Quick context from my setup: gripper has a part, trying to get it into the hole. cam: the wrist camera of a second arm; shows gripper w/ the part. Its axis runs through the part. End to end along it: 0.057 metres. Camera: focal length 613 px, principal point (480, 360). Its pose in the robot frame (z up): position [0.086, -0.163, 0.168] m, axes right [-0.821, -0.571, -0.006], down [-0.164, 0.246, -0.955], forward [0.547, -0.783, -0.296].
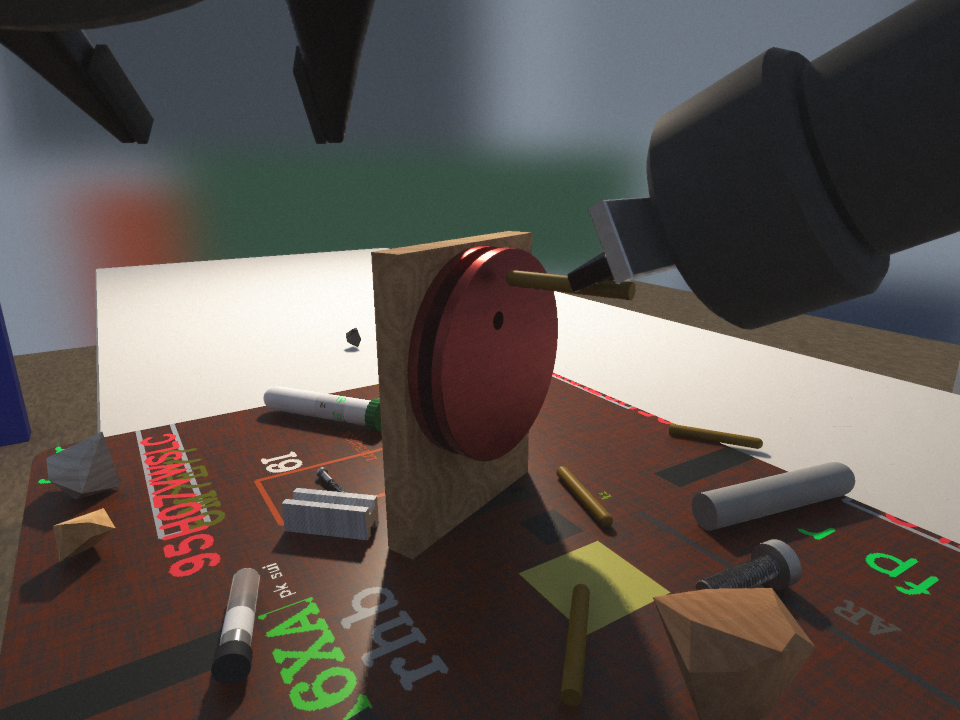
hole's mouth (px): (498, 320)
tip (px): (506, 277)
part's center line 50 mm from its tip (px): (616, 289)
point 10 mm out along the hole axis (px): (517, 323)
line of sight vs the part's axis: 57.9°
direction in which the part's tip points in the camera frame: [-0.82, -0.17, 0.55]
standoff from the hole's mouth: 3.5 mm
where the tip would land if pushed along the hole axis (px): (500, 276)
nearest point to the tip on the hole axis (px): (505, 321)

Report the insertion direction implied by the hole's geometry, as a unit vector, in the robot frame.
[1.00, 0.00, 0.00]

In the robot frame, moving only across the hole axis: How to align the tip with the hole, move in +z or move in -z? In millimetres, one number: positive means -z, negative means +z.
+19.2

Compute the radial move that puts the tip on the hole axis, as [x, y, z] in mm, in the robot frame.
[0.0, 1.3, -19.2]

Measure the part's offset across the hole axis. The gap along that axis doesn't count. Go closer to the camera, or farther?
Farther.

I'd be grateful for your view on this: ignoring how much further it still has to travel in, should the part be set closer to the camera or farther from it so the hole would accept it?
farther

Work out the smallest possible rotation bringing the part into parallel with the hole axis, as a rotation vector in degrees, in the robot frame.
[0, 0, 0]
